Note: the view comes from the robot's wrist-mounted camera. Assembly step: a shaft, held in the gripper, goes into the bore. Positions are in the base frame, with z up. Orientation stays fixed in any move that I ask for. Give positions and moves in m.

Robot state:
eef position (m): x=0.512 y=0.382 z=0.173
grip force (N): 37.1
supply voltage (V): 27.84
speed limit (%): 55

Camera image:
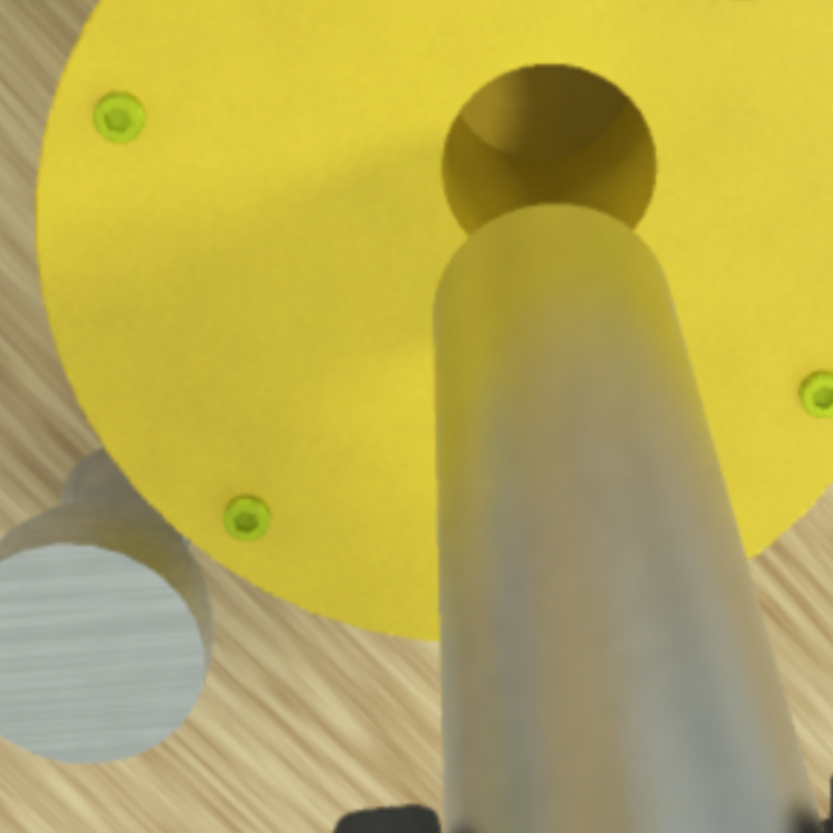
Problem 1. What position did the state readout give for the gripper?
x=0.512 y=0.382 z=0.173
